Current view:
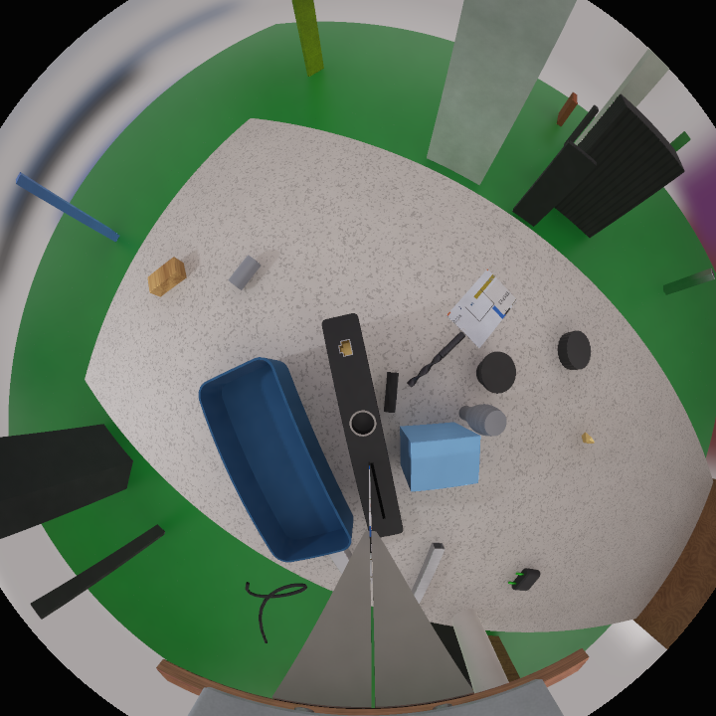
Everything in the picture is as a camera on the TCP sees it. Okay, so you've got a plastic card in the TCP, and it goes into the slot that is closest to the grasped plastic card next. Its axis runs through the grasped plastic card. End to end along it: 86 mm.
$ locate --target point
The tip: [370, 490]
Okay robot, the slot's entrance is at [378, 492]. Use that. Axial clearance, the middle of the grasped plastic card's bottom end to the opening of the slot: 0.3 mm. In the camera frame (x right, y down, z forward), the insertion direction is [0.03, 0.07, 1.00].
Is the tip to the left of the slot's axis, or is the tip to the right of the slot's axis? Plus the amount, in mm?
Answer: Left, 6.8 mm
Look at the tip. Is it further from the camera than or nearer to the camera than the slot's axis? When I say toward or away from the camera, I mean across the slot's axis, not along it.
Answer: Nearer
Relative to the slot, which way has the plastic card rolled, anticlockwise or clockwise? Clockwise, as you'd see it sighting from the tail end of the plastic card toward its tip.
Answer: Clockwise
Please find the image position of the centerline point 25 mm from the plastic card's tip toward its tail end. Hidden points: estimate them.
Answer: [370, 504]
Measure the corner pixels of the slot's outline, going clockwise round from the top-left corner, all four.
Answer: [370, 463], [373, 462], [385, 518], [382, 519]
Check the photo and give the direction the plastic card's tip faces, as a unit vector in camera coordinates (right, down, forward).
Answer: [0.04, 0.07, 1.00]
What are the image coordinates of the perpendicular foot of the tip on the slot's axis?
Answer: [378, 492]
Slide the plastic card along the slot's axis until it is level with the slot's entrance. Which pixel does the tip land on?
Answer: [370, 490]
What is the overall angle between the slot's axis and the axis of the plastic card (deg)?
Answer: 0°
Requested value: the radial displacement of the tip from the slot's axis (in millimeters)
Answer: 7.0 mm
